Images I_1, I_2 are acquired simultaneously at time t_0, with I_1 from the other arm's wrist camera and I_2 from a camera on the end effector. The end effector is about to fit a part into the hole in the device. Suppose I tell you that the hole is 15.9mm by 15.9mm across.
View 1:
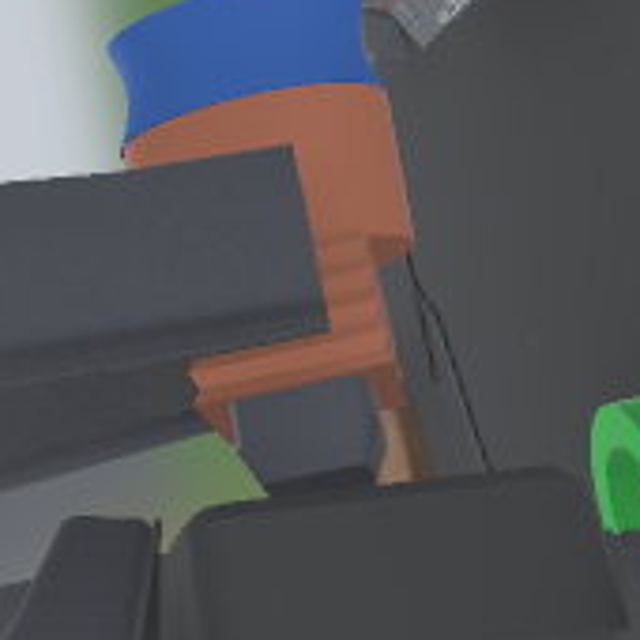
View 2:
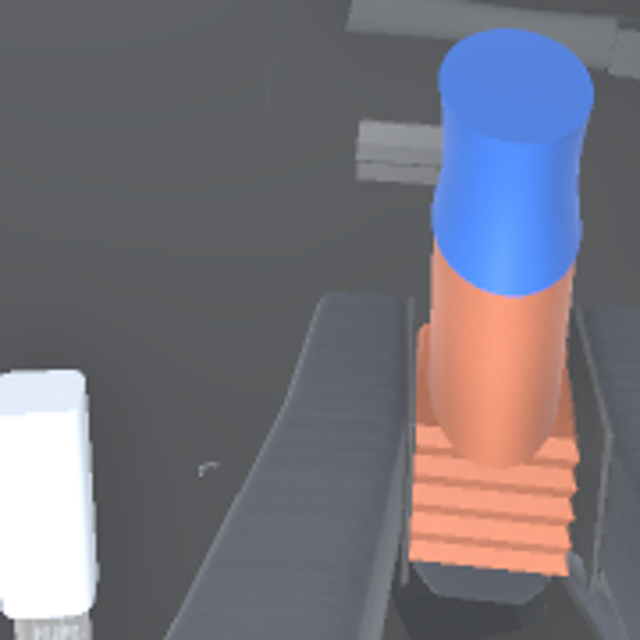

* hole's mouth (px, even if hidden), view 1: (333, 519)
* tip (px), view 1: (321, 485)
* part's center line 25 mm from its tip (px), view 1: (279, 260)
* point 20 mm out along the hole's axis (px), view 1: (297, 337)
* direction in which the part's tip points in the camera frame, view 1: [0.17, 0.86, -0.48]
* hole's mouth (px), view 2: (460, 583)
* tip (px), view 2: (480, 563)
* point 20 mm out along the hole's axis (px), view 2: (463, 429)
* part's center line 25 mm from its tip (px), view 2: (494, 364)
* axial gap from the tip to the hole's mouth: 3 mm
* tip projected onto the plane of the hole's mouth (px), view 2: (479, 586)
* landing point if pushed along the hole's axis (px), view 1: (327, 515)

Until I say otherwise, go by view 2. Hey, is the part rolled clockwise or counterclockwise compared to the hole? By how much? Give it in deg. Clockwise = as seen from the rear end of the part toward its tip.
23° clockwise

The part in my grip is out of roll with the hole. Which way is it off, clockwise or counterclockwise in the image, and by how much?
Clockwise, by 23°.

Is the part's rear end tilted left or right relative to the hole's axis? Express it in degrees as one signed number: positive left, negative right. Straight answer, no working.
-2

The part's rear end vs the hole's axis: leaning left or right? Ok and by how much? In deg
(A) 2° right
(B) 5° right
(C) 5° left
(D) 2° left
A

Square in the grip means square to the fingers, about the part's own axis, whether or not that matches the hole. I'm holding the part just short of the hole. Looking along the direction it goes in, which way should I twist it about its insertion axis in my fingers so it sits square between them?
Counterclockwise

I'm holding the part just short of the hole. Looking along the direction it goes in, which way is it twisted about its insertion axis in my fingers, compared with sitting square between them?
Clockwise

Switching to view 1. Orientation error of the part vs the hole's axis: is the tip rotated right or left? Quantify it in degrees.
1° left
